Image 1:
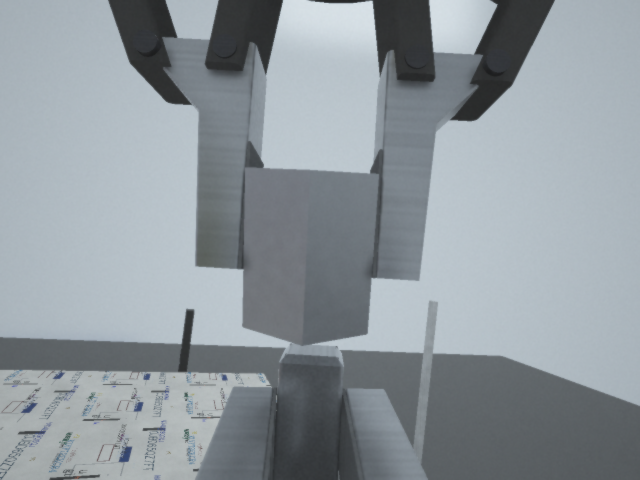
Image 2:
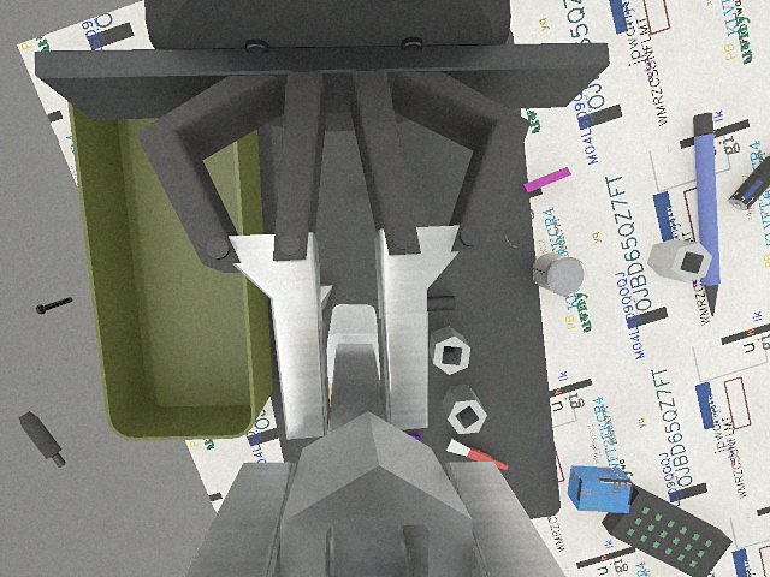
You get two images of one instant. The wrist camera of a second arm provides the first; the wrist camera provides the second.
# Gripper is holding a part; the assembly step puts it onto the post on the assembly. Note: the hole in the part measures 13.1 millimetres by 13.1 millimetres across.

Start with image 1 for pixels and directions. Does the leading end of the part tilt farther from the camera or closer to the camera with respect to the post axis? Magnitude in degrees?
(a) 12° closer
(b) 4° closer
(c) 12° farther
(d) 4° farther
c

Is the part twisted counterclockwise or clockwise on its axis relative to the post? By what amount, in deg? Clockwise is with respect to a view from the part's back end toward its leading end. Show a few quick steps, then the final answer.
Across its leading end, its midline runs from (249, 315) to (364, 322)
Matched to the post, that would run from (249, 315) to (364, 322)
So it's rolled about 0°
So: 0°
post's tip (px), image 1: (312, 349)
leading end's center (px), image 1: (306, 318)
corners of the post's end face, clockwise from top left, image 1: (290, 343), (337, 345), (338, 357), (285, 354)
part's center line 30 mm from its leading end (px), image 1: (313, 175)
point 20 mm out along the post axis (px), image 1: (318, 254)
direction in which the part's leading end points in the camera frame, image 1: [-0.05, 0.99, 0.16]
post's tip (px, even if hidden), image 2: (357, 464)
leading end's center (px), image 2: (366, 484)
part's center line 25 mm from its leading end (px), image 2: (374, 553)
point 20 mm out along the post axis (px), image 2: (359, 530)
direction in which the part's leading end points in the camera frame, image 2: [-0.08, 0.03, 1.00]
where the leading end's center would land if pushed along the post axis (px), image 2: (365, 467)
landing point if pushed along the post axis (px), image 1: (305, 348)
